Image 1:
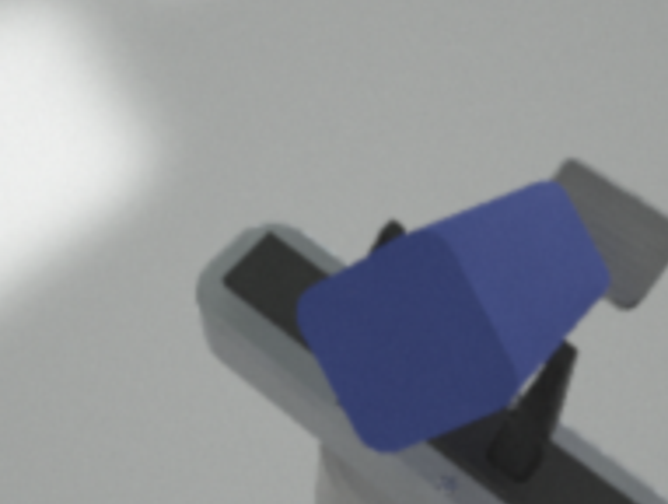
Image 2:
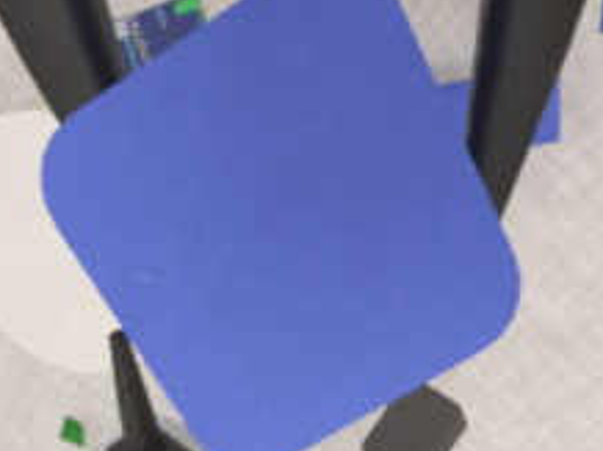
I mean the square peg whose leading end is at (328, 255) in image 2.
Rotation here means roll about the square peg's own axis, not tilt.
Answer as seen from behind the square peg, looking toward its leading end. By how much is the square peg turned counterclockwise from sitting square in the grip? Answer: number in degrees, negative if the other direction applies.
28
